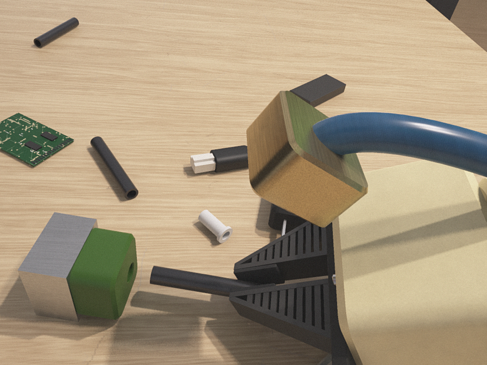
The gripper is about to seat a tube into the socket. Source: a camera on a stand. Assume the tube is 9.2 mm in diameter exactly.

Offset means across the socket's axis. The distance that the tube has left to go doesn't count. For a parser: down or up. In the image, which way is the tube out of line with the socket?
up
